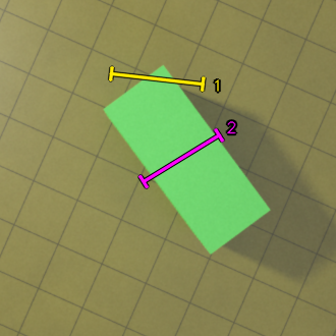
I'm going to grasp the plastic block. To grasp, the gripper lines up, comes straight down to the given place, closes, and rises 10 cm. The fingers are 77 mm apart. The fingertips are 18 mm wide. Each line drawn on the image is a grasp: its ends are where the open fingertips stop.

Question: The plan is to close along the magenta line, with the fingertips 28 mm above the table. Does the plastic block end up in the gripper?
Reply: Yes
